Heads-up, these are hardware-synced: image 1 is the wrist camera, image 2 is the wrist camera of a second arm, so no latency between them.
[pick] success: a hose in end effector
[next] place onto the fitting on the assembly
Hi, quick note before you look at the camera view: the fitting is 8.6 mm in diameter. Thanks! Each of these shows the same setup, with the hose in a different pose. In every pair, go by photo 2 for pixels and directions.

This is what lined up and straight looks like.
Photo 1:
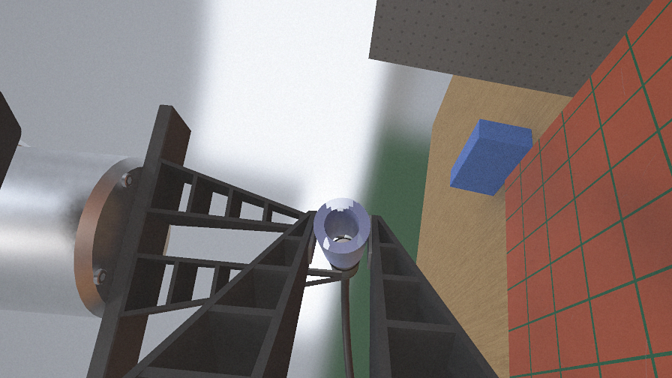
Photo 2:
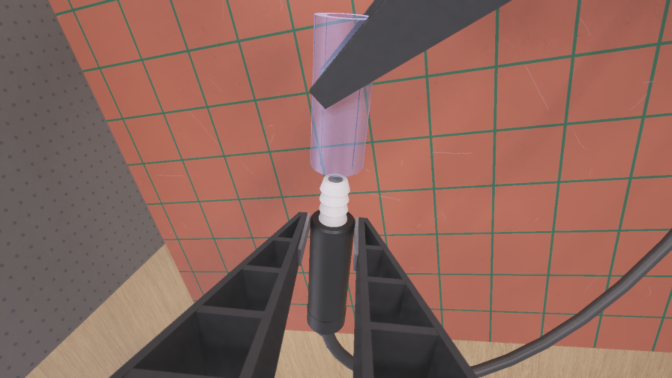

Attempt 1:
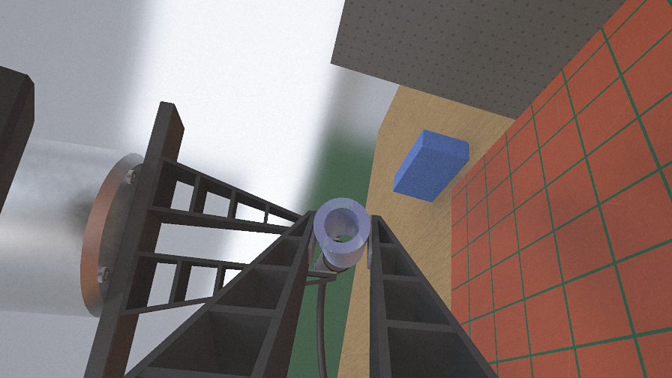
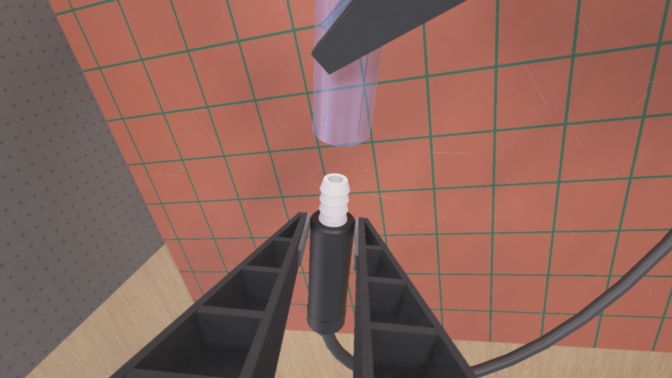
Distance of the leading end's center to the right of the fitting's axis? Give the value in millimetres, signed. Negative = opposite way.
1
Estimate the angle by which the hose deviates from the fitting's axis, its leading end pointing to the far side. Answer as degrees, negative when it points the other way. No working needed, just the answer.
10
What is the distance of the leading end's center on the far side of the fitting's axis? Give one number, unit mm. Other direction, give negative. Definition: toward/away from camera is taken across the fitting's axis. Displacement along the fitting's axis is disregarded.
-2
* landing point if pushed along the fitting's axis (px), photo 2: (337, 183)

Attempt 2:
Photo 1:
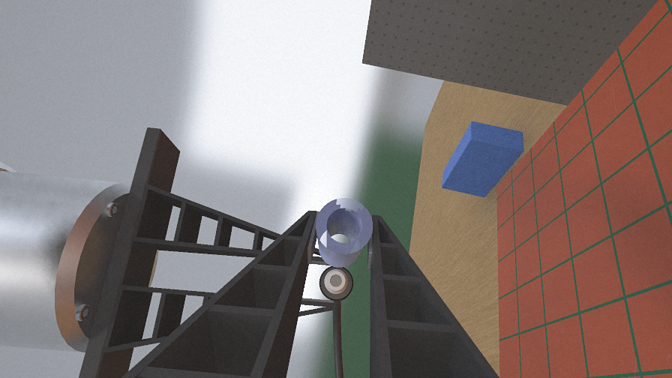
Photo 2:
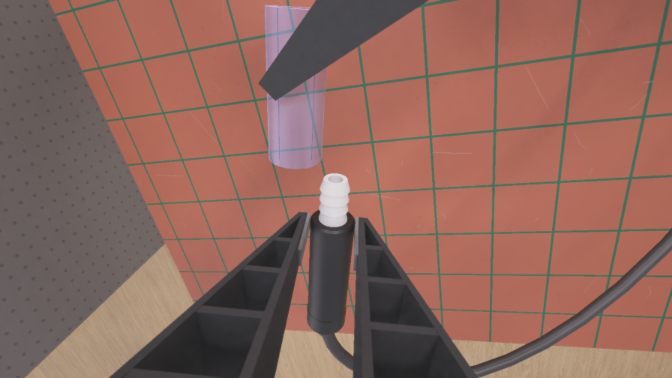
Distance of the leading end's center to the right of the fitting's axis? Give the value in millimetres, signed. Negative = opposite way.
-11
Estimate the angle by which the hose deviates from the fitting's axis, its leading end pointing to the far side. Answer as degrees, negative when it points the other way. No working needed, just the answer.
-2
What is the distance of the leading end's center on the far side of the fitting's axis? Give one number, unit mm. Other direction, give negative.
1
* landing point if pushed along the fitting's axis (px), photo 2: (295, 175)

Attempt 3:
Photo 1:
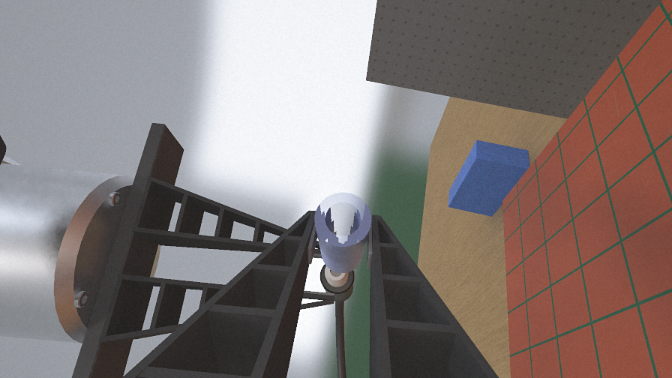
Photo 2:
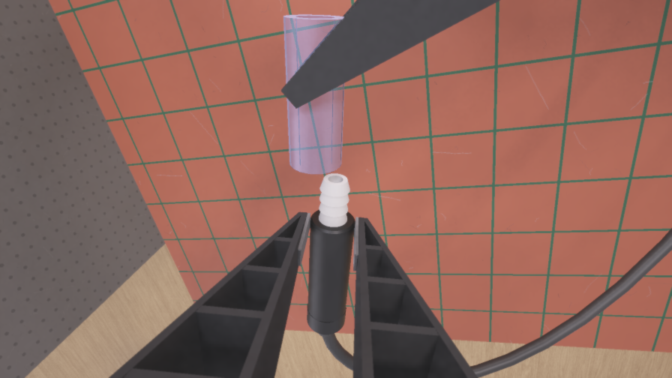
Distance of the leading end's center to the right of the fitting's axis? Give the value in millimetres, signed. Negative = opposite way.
-6
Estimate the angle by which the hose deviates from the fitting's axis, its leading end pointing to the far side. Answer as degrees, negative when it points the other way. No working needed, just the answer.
-1
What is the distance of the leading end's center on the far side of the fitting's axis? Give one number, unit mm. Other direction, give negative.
2
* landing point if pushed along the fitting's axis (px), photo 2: (315, 174)

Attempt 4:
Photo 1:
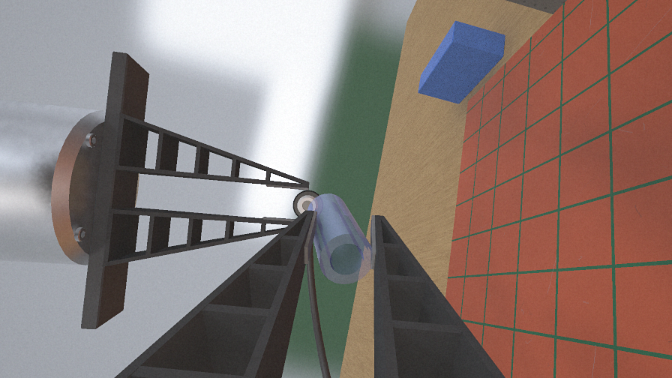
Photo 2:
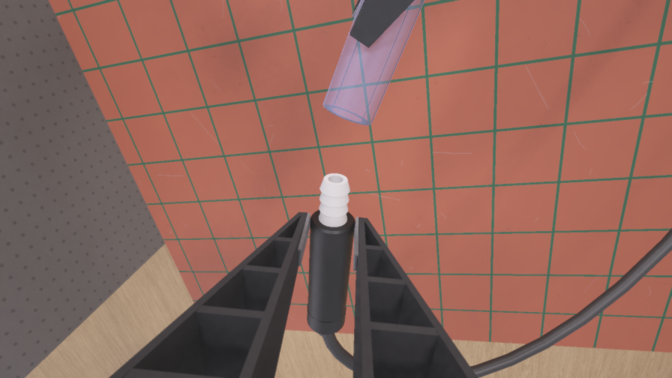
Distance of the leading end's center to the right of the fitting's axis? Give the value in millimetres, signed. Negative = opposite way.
2
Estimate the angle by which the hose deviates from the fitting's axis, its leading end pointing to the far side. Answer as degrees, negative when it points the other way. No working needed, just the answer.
-7
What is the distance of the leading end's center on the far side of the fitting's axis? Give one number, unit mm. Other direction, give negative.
7
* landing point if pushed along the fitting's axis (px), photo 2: (342, 167)
